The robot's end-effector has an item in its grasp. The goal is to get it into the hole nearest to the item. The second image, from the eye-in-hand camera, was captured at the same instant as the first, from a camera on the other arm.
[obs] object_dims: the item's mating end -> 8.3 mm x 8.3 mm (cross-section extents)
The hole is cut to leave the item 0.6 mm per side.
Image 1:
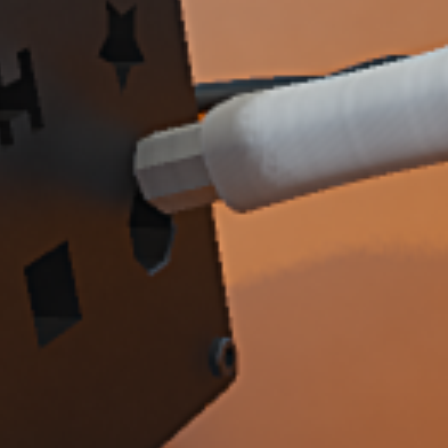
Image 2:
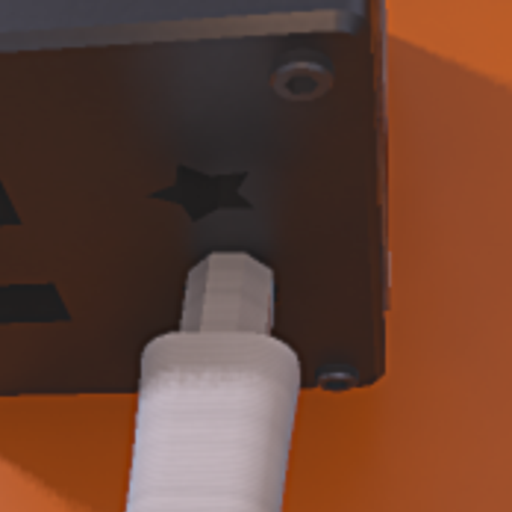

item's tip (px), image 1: (157, 174)
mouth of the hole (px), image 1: (152, 226)
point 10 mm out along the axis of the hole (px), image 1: (233, 229)
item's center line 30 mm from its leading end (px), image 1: (388, 118)
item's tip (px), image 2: (232, 280)
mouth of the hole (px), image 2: (230, 296)
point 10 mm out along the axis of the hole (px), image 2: (227, 386)
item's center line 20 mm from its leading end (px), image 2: (211, 446)
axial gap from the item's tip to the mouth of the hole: 0.0012 m
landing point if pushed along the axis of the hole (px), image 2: (232, 270)
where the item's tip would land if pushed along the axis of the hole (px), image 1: (148, 173)
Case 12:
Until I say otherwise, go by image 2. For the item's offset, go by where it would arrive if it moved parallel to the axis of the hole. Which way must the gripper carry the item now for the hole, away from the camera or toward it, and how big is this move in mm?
Away from the camera, 5.8 mm.
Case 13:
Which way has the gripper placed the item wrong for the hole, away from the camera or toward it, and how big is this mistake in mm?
Toward the camera, 5.8 mm.
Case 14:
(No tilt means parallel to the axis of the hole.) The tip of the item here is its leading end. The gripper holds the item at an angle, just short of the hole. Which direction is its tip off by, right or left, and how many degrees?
Right, 4 degrees
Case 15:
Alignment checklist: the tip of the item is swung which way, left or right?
right
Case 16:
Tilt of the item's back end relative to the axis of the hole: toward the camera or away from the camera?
toward
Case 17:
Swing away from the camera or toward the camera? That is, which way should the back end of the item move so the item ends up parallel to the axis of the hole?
away
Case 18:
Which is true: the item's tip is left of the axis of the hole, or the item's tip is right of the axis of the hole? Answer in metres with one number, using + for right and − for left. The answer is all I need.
0.0002
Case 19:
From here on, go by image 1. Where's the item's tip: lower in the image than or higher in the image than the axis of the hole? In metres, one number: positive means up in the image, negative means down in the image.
0.0057
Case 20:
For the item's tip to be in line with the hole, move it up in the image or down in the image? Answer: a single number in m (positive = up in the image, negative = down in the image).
-0.0057
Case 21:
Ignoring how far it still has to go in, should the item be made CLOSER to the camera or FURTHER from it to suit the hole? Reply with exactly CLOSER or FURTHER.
FURTHER
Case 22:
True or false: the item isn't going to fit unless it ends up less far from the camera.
False
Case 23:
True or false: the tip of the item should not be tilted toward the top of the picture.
False
